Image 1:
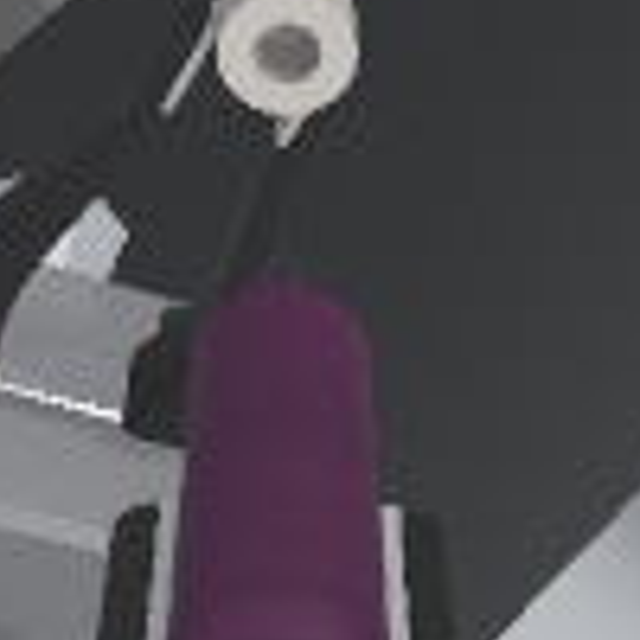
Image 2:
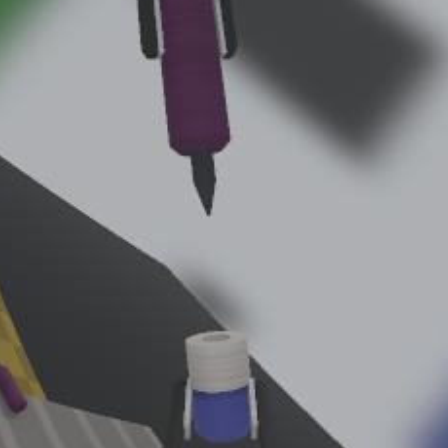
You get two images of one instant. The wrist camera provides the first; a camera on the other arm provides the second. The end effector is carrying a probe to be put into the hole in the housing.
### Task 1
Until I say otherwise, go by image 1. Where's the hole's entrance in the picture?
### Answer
[287, 53]

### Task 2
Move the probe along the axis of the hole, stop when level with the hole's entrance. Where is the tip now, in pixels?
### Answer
[280, 96]

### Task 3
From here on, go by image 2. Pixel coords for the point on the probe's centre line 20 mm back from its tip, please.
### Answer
[198, 124]

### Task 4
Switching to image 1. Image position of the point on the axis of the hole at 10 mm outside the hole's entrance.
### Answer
[287, 102]

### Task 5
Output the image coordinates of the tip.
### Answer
[281, 251]

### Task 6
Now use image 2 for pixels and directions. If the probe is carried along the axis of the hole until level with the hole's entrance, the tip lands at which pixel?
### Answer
[221, 342]

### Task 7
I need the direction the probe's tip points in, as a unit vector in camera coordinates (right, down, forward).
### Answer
[0.12, 0.98, -0.16]

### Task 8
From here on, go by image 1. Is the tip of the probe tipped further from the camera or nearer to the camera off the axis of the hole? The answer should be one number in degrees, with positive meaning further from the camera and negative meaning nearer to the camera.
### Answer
3

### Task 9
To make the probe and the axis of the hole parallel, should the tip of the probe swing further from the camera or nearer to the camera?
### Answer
nearer

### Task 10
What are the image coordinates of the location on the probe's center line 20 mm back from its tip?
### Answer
[280, 386]

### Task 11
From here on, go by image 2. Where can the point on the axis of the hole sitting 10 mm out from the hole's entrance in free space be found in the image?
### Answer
[211, 295]

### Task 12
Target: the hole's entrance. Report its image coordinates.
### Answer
[216, 337]

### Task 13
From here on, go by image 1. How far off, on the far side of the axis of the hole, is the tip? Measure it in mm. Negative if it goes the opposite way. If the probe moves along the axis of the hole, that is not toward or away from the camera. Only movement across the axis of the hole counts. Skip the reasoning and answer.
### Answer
4.8

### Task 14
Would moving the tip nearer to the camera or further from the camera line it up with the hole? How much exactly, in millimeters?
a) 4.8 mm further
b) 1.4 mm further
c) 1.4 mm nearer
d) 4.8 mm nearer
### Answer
d

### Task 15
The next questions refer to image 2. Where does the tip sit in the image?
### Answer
[208, 215]

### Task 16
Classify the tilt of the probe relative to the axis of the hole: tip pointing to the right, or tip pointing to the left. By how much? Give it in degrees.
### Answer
1° right
